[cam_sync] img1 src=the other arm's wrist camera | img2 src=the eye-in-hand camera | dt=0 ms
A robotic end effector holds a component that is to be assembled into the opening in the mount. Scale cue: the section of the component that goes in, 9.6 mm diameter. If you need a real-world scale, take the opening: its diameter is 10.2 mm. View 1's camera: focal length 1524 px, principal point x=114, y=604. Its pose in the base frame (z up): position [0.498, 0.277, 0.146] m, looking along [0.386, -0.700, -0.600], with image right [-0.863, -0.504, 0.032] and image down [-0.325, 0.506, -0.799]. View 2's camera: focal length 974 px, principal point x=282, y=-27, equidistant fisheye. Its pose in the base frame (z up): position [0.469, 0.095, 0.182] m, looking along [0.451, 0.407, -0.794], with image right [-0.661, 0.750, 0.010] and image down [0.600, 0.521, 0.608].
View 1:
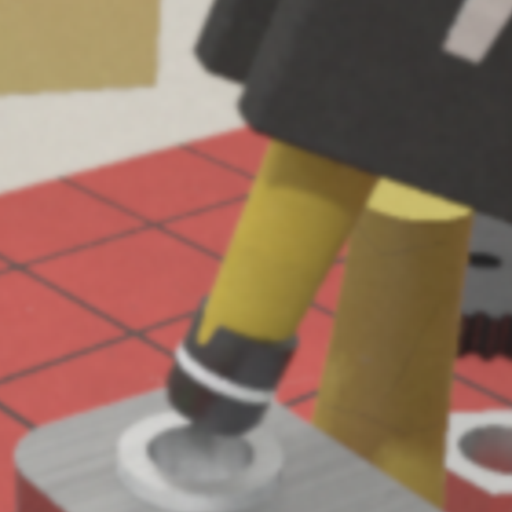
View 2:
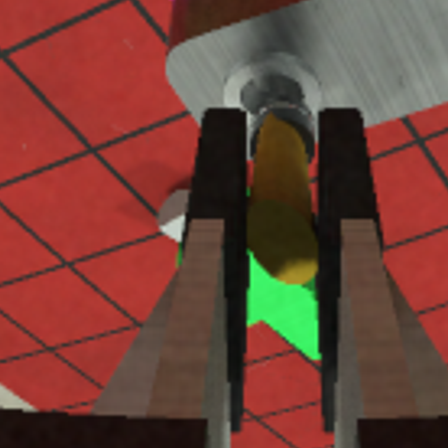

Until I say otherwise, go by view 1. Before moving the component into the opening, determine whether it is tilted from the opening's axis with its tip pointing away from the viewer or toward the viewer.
toward
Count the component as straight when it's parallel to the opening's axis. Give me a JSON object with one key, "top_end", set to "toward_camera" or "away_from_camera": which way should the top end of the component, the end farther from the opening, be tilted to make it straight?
{"top_end": "toward_camera"}
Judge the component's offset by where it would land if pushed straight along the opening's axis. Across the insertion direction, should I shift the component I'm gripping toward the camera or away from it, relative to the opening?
I should shift it away from the camera.
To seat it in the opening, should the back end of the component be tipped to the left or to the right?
left
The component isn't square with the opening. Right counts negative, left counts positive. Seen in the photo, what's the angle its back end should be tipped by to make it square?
19.4°
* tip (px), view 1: x=207, y=412
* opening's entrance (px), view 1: x=200, y=451
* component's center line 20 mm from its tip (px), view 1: x=302, y=211
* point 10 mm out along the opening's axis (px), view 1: x=207, y=355
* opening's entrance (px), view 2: x=272, y=97
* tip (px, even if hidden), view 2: x=282, y=120
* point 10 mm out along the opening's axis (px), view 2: x=272, y=143
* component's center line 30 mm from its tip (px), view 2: x=282, y=222
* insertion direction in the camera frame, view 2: [-0.01, -0.61, 0.79]
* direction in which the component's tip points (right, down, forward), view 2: [0.00, -0.29, 0.96]
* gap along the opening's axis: 5.0 mm
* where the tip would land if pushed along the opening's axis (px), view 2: x=282, y=97
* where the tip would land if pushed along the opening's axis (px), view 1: x=203, y=460
